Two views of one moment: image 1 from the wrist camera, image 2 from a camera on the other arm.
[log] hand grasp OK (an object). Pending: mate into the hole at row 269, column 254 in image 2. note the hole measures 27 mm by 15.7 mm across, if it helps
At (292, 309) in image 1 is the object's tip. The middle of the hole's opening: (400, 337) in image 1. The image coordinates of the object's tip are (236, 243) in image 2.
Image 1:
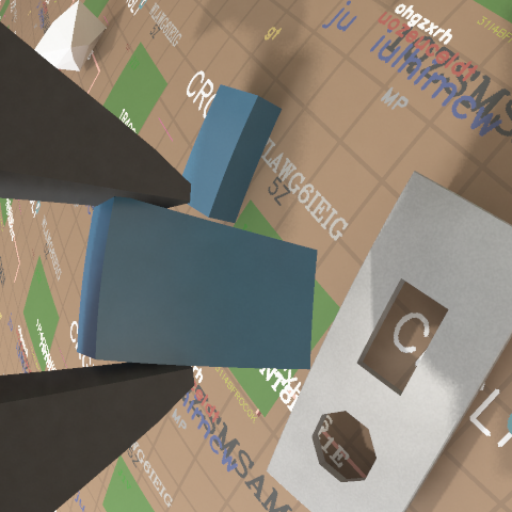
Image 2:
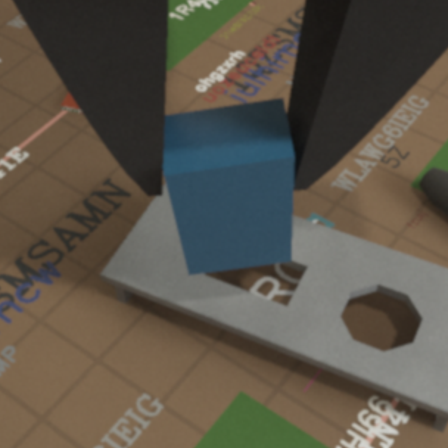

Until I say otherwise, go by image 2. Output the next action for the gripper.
Tilt the object's back end 4° right and 13° away from the camera, pivoting on its tip. Twist it 32° clockwise, as seen from its back end. Shift the object 5.1 mm right and 14.1 mm away from the camera. Then guide it straight in.

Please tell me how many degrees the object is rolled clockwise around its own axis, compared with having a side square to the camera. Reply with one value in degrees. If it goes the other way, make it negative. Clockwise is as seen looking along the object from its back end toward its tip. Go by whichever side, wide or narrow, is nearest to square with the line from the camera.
-2

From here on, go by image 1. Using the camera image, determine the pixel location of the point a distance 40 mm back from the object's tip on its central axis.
(124, 282)

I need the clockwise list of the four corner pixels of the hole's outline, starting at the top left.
(401, 278), (448, 309), (400, 396), (356, 363)

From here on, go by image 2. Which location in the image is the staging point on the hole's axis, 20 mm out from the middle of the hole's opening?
(257, 224)

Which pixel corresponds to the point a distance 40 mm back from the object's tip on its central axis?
(226, 154)

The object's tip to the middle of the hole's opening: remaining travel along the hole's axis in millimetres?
28.5 mm

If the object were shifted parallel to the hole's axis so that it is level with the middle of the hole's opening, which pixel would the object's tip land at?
(234, 308)

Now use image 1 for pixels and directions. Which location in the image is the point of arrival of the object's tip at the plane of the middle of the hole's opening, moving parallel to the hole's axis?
(357, 309)
